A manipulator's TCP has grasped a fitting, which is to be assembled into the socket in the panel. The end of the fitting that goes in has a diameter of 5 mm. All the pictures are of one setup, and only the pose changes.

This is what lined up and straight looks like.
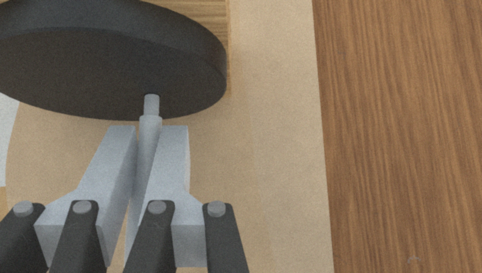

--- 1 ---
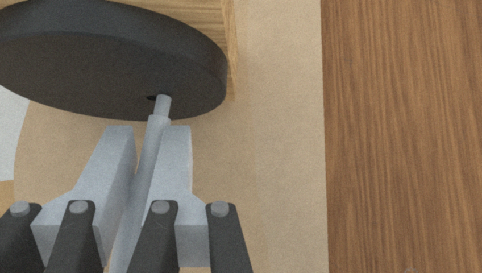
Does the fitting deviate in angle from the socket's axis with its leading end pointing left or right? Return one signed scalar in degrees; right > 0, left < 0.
+6
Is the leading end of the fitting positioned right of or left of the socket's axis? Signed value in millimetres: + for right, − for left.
+3.5
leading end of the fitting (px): (164, 97)

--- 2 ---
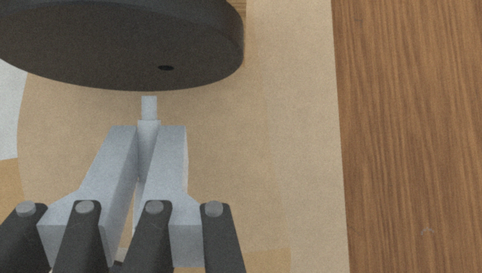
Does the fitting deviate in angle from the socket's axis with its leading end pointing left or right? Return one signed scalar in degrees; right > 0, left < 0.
-2
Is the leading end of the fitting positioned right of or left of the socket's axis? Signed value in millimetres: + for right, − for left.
-5.2
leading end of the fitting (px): (149, 95)

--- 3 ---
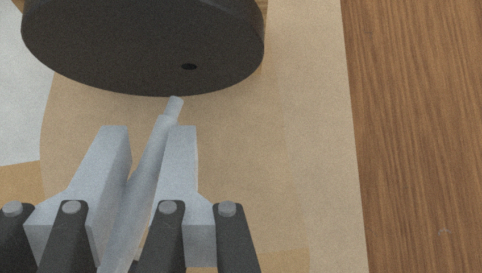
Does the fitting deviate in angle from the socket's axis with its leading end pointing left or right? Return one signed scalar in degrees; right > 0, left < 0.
+18
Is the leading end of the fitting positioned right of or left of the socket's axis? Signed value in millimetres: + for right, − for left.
-3.7
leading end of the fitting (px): (177, 99)

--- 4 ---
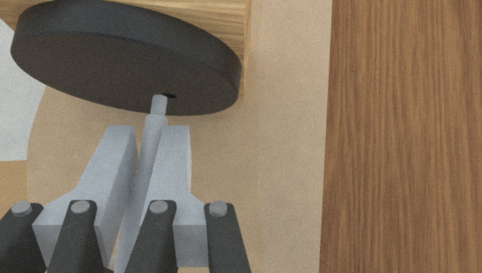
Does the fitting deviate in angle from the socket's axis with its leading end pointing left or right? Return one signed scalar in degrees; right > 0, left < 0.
-1
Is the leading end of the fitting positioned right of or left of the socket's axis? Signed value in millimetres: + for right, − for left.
-3.0
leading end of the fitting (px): (160, 97)
